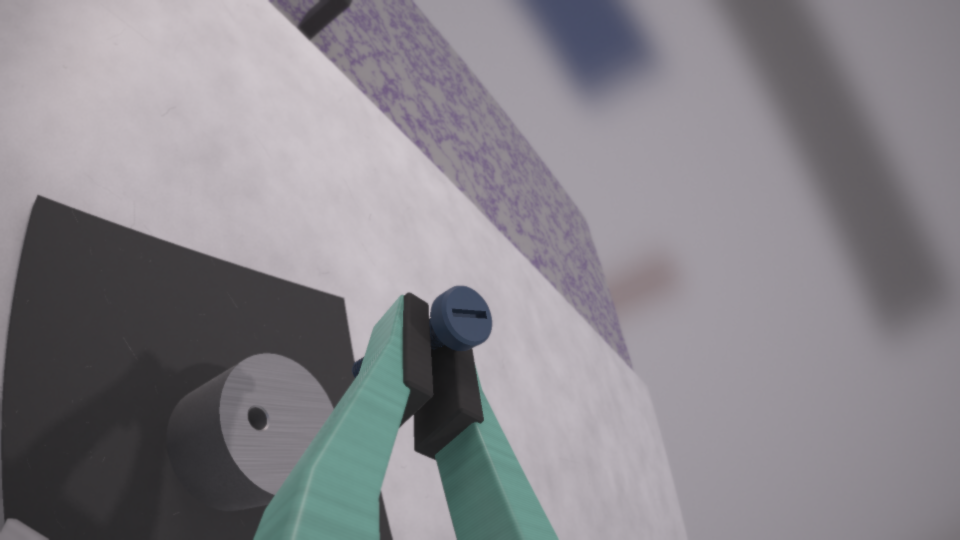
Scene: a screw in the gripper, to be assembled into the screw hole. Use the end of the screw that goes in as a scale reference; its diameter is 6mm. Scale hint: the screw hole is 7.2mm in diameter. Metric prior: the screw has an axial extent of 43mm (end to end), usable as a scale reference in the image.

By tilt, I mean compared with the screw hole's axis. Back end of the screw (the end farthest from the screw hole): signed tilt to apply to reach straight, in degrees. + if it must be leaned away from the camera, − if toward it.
20°
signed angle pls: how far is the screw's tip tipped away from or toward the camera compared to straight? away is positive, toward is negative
+20°
